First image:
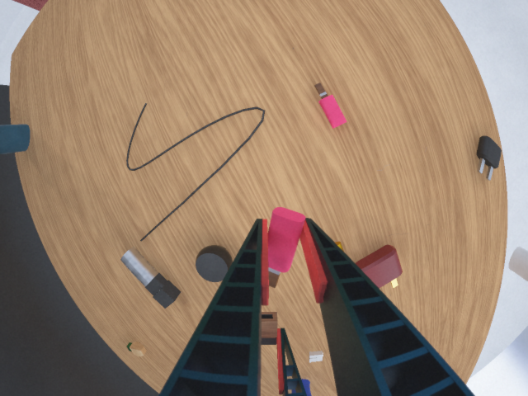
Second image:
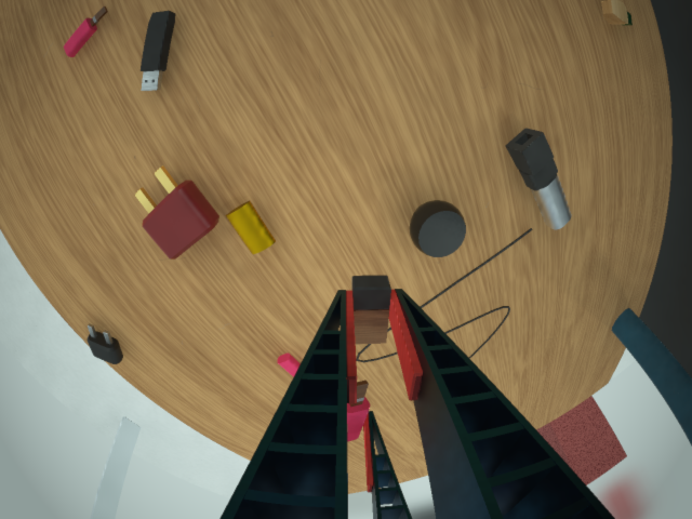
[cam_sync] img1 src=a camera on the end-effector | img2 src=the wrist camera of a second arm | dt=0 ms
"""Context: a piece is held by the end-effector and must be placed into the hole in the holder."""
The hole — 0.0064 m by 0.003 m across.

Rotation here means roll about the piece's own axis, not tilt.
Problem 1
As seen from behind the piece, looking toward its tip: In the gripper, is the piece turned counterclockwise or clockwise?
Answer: Clockwise
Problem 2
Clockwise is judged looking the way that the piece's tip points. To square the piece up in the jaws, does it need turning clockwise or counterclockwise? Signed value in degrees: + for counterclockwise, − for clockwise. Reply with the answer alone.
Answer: 24
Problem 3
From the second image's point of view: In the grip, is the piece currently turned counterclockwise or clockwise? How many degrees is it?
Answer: Counterclockwise, 24°
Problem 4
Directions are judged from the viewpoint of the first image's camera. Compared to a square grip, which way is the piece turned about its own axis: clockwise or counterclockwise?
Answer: Clockwise
